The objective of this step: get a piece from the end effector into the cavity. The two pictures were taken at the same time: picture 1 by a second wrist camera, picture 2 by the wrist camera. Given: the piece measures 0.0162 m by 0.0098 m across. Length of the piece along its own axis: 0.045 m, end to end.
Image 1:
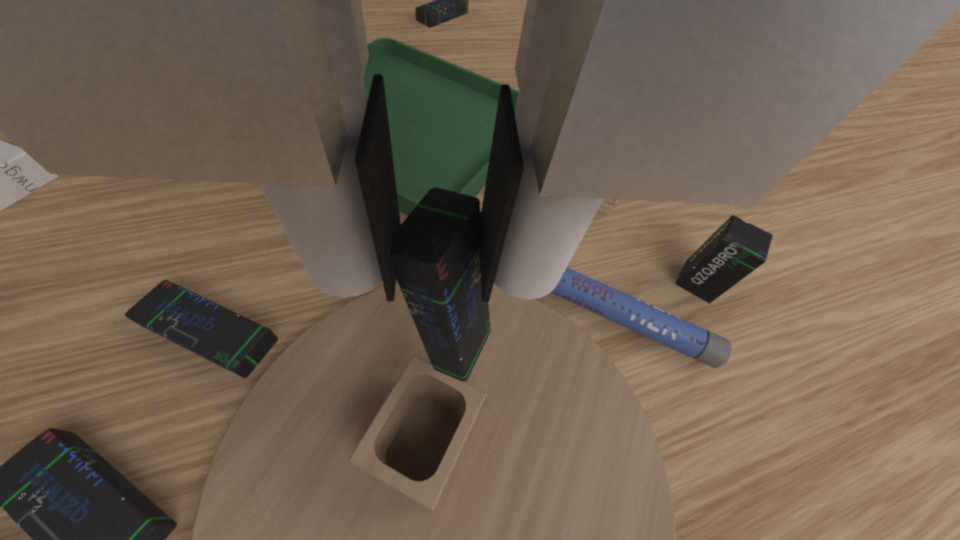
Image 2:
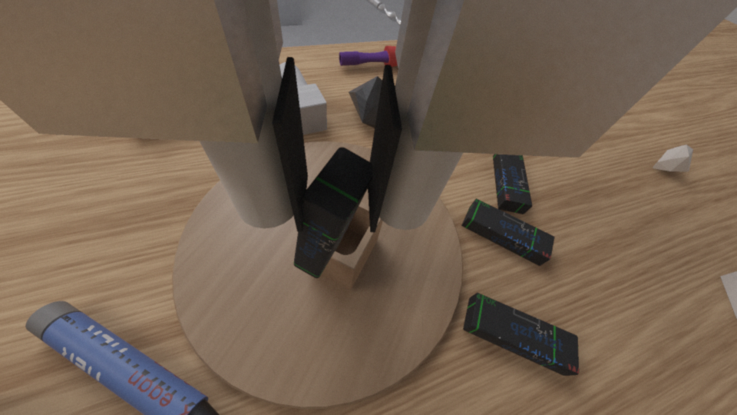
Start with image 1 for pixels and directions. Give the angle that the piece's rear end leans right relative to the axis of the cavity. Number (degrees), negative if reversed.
-10
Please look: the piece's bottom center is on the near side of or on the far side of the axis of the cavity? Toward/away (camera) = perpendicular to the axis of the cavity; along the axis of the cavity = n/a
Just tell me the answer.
Far side
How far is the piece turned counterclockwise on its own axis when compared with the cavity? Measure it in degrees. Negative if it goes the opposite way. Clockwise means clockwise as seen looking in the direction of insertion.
1
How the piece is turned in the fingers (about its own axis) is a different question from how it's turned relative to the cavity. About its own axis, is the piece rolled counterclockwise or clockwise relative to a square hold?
Clockwise
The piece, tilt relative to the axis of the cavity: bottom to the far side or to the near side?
Near side
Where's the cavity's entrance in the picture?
[422, 424]
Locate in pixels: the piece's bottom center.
[462, 348]
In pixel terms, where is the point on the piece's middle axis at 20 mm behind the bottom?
[452, 305]
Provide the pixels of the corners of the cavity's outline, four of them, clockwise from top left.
[417, 368], [472, 397], [427, 489], [366, 453]
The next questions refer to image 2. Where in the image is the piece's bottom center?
[317, 252]
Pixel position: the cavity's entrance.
[345, 226]
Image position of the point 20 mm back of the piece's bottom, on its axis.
[325, 228]
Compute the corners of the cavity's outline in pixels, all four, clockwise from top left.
[341, 198], [376, 214], [350, 259], [312, 240]
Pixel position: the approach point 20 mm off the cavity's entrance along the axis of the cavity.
[347, 198]
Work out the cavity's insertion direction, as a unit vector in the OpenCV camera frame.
[-0.10, 0.55, 0.83]
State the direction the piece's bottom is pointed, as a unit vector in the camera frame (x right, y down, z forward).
[-0.27, 0.47, 0.84]
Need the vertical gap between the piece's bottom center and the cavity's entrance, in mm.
10
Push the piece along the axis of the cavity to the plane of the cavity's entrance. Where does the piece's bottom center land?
[319, 263]
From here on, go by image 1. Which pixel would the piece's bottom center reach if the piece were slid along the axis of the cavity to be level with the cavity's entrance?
[460, 361]
